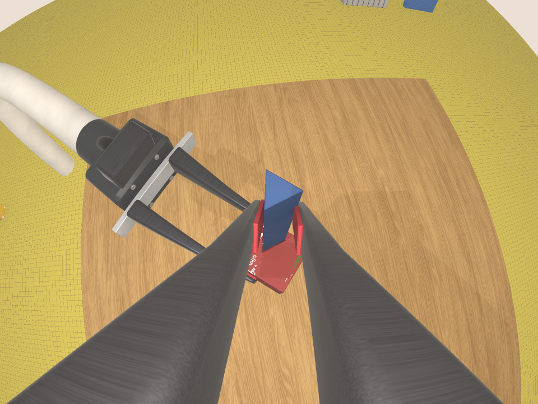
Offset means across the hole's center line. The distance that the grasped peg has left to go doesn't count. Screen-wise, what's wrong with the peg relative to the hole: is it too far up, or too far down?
It's too far down on the screen.
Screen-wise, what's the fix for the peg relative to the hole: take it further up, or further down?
Take it further up on the screen.
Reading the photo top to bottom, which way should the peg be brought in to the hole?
Toward the top
